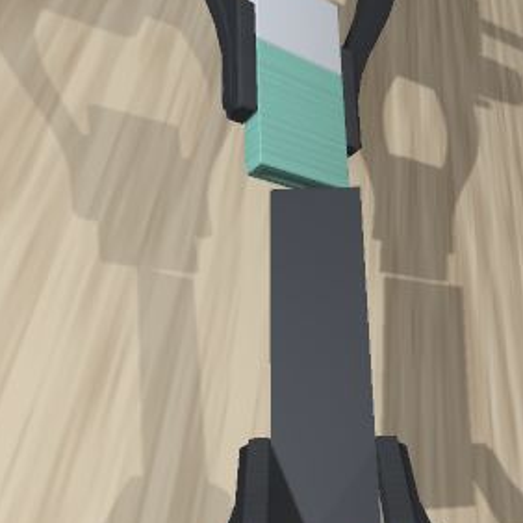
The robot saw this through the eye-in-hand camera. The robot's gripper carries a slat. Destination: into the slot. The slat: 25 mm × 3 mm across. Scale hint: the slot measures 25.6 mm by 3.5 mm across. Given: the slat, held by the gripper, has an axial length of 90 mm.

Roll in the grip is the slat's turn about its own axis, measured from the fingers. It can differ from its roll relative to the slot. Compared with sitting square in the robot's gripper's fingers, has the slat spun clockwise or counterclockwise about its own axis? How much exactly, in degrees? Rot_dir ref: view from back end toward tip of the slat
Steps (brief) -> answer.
Across its tip, its midline runs from (269, 192) to (359, 189)
Square in the fingers, that would run from (269, 191) to (359, 190)
So it's rolled about 2° counterclockwise
Answer: 2° counterclockwise
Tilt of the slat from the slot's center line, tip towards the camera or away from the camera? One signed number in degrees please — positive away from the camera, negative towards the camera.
4
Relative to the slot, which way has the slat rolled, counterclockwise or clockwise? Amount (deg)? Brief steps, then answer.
Across its tip, its midline runs from (269, 192) to (359, 189)
Matched to the slot, that would run from (277, 176) to (349, 203)
So it's rolled about 37° counterclockwise
Answer: 37° counterclockwise
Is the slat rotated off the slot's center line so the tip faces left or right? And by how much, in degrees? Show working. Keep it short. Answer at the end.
Tip at (314, 190)
50 mm back along its center line: (320, 365)
If it were straight, that would be at (323, 368)
The difference has a component of 3.4 px left
At about 3.94 px/mm, that's 3.4 / 3.94 = 0.9 mm
Its back end leans asin(0.9 / 50) = 1° that way, so its tip points right
Answer: 1° right
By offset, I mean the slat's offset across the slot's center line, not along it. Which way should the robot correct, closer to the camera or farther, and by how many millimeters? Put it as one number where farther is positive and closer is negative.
-1.9 mm
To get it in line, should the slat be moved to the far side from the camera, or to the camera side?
To the camera side, 1.9 mm.
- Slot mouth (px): (299, 183)
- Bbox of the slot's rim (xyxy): [256, 168, 339, 196]
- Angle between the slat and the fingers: 37°
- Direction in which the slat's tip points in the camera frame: [-0.02, -0.95, 0.31]
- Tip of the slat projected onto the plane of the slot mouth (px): (314, 185)
